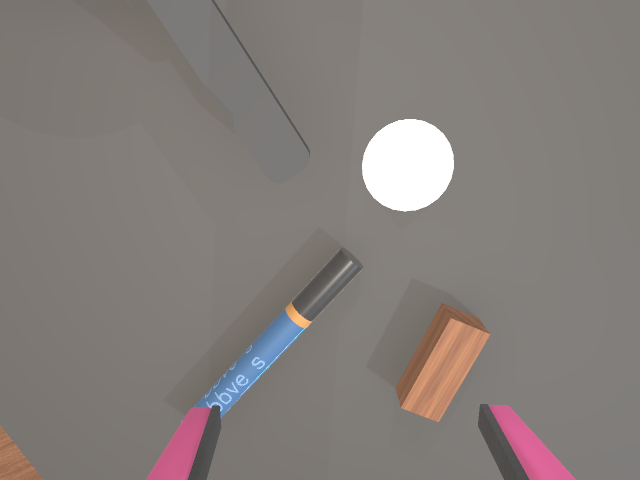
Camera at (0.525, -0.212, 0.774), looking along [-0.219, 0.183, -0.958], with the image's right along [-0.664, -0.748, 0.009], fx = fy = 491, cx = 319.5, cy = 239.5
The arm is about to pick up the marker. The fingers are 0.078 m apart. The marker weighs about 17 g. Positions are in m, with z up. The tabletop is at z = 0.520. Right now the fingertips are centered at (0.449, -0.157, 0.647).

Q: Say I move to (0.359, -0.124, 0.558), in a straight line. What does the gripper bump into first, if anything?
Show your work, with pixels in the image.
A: Path of the gripper's tip: (349, 415) to (400, 453)
Height above the table: 0.127 m to 0.038 m
Nothing is in the way.
Answer: Nothing

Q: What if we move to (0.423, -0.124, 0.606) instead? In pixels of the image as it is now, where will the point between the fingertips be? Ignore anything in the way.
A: (320, 440)

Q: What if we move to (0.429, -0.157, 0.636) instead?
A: (387, 433)
